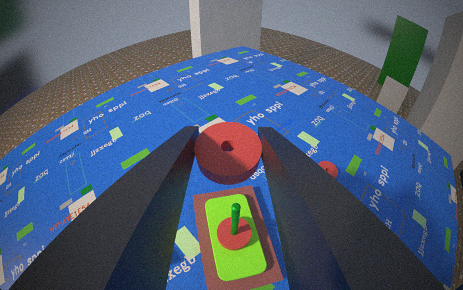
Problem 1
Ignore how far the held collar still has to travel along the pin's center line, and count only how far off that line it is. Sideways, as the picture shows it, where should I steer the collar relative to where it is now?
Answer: Further right
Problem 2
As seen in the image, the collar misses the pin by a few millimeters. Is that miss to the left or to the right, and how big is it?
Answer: To the left, 5.4 mm
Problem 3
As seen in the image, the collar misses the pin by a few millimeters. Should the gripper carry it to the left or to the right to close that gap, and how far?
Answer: To the right, 5.4 mm
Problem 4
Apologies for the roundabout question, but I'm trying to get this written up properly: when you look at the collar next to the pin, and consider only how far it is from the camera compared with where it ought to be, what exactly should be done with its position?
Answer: Move it closer to the camera
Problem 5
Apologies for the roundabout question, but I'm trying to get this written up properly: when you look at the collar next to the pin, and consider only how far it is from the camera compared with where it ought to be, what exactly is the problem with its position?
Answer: It's too far from the camera
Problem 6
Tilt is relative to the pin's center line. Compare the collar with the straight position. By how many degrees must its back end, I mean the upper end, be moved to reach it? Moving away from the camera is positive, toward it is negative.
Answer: +8°
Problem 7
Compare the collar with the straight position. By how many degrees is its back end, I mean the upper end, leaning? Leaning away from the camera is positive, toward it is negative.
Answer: -8°
